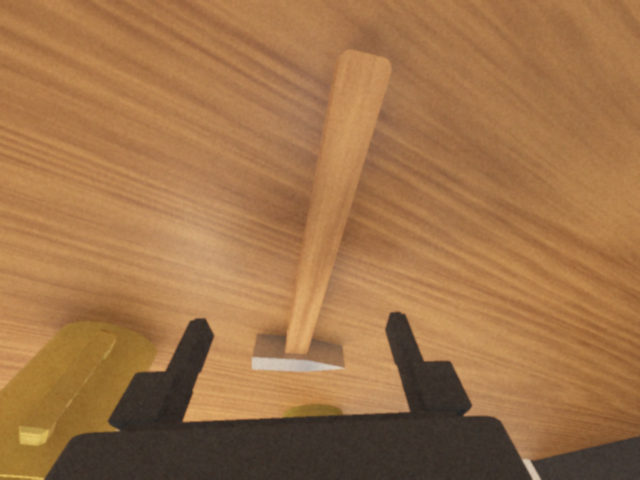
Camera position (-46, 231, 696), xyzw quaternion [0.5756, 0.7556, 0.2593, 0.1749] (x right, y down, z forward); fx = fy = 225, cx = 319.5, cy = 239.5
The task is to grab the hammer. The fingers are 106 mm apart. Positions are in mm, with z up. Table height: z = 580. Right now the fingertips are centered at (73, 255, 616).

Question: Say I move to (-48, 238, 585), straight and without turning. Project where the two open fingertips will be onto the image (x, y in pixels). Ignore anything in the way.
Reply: (194, 75) and (461, 74)

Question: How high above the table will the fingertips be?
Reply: 5 mm

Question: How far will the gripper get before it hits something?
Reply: All the way

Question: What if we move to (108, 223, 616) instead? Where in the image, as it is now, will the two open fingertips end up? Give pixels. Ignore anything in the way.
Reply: (159, 350) and (320, 344)

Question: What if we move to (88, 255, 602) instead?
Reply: (218, 320) and (371, 315)

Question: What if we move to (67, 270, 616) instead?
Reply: (237, 323) and (413, 318)

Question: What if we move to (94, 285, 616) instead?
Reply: (256, 350) and (412, 344)

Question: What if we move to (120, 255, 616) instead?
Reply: (210, 363) and (358, 357)

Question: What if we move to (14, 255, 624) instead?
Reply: (204, 266) and (452, 260)
